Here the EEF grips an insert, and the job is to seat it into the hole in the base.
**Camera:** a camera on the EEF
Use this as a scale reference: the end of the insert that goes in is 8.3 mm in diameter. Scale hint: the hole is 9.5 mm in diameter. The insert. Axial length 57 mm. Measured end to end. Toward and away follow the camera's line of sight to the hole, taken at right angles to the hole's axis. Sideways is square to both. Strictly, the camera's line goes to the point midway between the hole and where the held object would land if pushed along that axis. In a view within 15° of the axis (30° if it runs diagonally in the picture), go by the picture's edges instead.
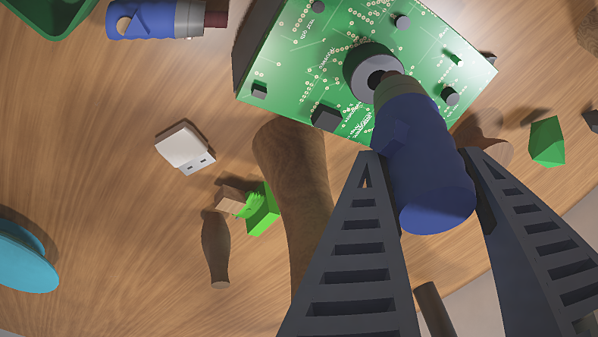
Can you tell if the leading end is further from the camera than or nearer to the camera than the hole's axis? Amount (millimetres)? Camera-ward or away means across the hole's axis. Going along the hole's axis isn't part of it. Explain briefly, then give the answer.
Leading end at (391, 79), hole at (378, 80)
Gap along the axis ≈ 11.8 mm
Pushed straight in, it lands at (380, 64)
Its miss has a component of 11.7 px nearer to the camera
Scale that way ≈ 2.11 px/mm
Offset = 11.7 / 2.11 = 5.5 mm
Answer: nearer, 5.5 mm
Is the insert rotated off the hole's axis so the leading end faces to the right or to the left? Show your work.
Leading end at (391, 79)
50 mm back along its center line: (431, 190)
If it were straight, that would be at (465, 184)
The difference has a component of 31.9 px to the left
At about 4.17 px/mm, that's 31.9 / 4.17 = 7.6 mm
Its rear end leans asin(7.6 / 50) = 9° that way, so its leading end points to the right
Answer: right
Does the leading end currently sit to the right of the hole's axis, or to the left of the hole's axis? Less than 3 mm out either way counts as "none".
right
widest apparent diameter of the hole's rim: 24 px
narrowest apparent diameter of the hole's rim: 19 px
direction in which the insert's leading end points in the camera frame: [-0.03, -0.71, 0.71]
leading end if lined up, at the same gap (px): (389, 96)
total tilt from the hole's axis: 11°
